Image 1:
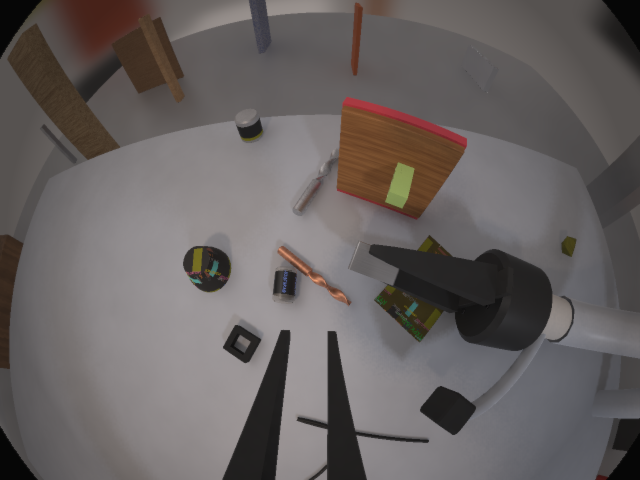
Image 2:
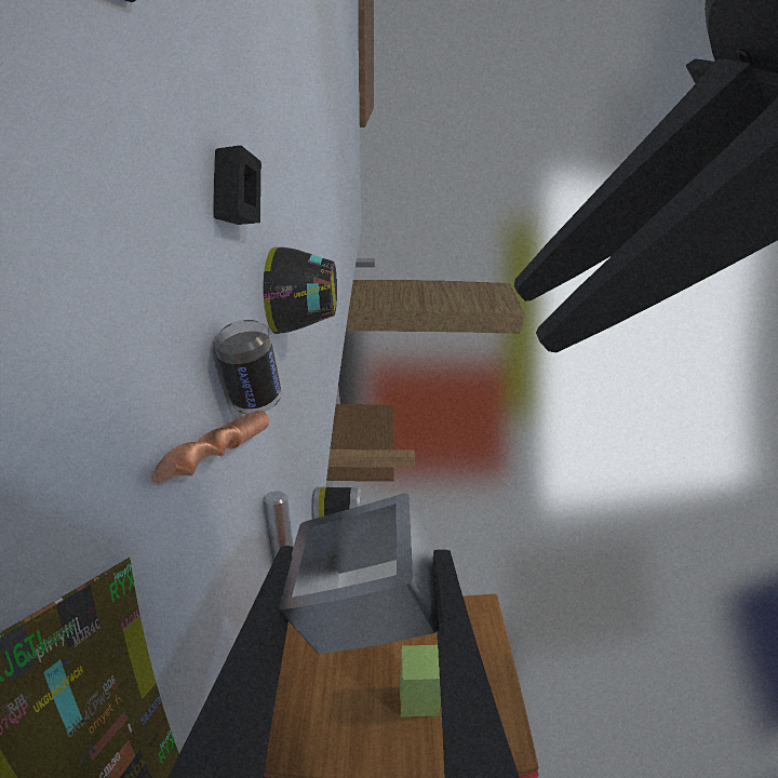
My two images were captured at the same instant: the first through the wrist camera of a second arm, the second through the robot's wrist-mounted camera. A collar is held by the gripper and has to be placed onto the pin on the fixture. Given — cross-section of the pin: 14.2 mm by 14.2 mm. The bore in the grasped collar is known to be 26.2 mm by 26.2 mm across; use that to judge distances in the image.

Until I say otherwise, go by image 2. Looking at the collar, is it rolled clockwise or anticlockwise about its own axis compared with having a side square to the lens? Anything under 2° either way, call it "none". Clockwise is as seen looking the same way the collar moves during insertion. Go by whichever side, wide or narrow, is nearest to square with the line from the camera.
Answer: clockwise
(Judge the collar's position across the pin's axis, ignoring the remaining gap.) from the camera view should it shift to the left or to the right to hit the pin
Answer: to the right
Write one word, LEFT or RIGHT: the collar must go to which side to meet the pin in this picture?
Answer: RIGHT
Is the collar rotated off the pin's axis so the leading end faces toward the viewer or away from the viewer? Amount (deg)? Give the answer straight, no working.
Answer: away, 1°
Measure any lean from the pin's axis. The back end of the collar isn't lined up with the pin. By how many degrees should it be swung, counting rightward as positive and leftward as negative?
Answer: +21°
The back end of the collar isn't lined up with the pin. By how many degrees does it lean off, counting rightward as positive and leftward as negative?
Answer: -21°
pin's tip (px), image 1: [396, 200]
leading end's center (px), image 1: [378, 249]
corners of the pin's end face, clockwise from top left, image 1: [389, 191], [407, 198], [402, 208], [385, 202]
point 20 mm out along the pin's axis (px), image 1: [389, 222]
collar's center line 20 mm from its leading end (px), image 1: [369, 274]
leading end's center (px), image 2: [377, 597]
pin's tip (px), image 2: [423, 661]
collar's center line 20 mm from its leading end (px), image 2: [347, 549]
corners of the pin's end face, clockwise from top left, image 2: [401, 645], [443, 644], [446, 678], [402, 679]
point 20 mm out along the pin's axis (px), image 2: [427, 629]
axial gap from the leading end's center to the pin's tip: 36 mm
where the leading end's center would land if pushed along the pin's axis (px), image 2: [378, 662]
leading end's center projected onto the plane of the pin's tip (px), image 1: [391, 210]
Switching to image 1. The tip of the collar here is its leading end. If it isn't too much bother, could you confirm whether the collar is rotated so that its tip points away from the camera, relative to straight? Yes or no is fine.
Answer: No
